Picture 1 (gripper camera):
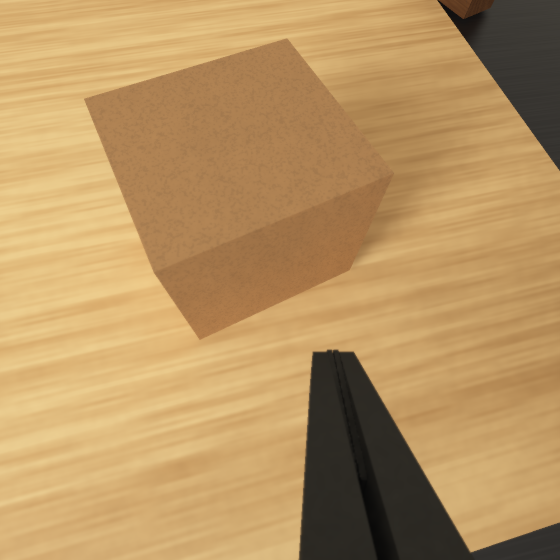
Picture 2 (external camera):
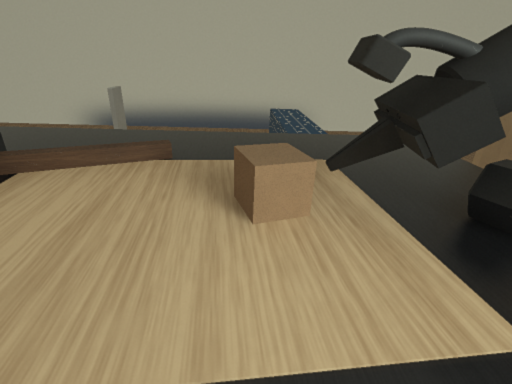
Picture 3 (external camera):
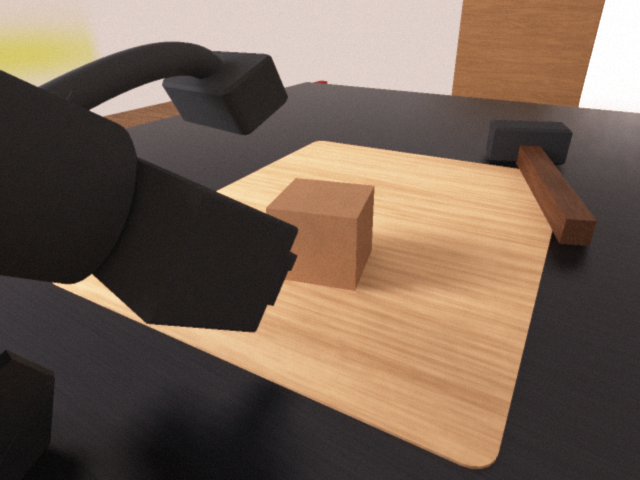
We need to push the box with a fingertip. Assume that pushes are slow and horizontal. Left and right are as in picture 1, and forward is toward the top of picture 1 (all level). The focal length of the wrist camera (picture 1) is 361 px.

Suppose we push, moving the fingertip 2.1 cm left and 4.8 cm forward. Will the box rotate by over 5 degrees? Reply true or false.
false

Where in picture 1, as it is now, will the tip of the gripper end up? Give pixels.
(251, 199)

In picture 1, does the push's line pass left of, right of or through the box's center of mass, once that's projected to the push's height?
Through it

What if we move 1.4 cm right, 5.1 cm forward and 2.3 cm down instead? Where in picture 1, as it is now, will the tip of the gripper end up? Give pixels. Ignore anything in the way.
(351, 233)

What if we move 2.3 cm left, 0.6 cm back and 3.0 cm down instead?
(243, 404)

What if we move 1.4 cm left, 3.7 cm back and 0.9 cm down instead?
(271, 542)
